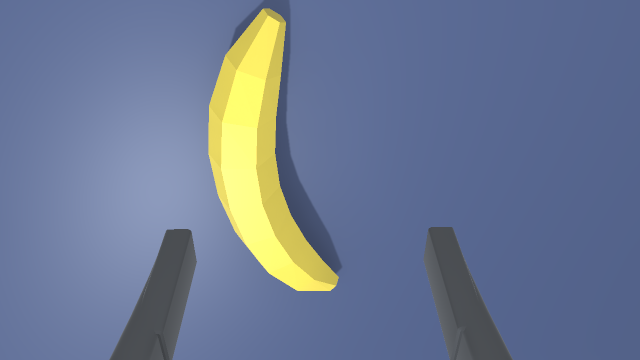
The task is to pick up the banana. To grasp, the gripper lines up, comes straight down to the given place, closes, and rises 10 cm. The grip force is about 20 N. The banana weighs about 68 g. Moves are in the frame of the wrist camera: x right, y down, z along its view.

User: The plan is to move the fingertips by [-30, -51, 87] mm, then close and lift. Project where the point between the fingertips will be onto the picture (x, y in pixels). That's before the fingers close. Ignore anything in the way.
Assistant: [245, 104]

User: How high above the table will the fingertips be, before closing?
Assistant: 7 mm

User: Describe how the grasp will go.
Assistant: It's held firmly, and lifts cleanly.
